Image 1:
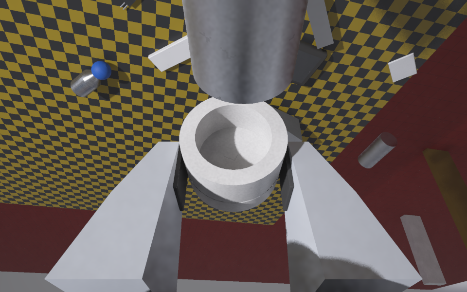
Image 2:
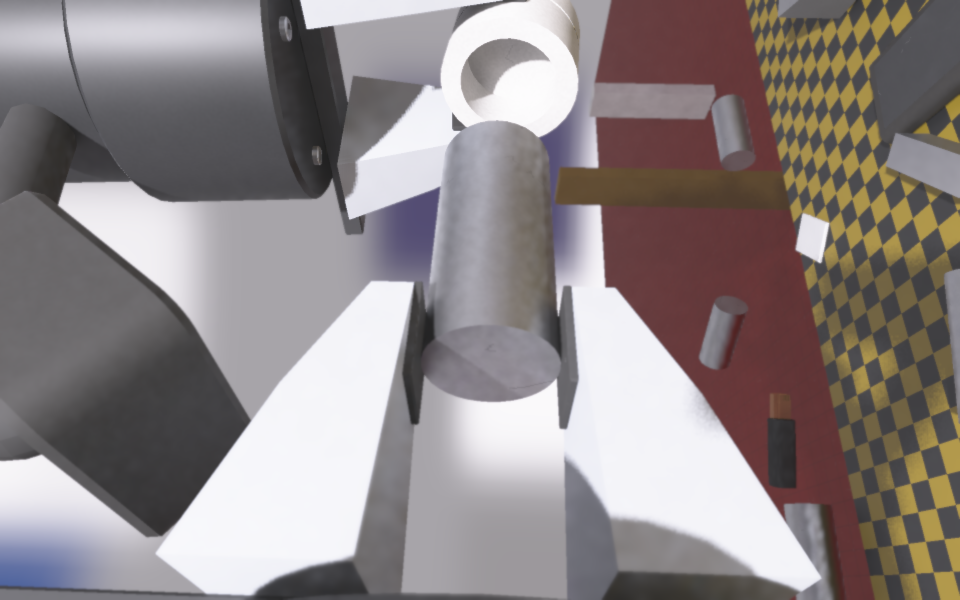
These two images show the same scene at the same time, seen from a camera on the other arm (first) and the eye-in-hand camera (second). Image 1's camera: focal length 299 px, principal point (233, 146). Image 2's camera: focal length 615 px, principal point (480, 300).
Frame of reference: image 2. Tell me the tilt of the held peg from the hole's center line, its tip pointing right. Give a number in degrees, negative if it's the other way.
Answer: -5
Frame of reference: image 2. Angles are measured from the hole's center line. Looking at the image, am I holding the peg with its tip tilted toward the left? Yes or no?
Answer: Yes
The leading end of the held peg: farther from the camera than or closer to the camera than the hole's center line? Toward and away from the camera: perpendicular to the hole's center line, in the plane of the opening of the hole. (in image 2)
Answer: Farther
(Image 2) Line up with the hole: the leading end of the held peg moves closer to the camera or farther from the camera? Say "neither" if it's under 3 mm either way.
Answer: neither
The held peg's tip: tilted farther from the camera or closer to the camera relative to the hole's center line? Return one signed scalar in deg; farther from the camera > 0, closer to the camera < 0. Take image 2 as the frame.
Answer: +1
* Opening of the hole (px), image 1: (233, 135)
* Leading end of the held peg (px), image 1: (243, 67)
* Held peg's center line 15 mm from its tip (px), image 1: (244, 4)
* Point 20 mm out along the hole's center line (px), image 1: (233, 92)
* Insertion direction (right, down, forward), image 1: [0.00, 0.51, 0.86]
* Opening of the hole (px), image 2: (508, 85)
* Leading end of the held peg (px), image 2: (496, 165)
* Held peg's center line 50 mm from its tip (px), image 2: (490, 353)
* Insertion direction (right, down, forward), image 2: [0.12, -0.77, 0.63]
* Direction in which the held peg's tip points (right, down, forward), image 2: [0.03, -0.77, 0.63]
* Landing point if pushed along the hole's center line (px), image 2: (508, 93)
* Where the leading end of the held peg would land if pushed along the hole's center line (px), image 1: (240, 135)
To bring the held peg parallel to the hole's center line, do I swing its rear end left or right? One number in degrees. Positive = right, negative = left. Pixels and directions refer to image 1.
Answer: 0
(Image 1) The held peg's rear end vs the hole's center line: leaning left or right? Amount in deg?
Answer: 0°
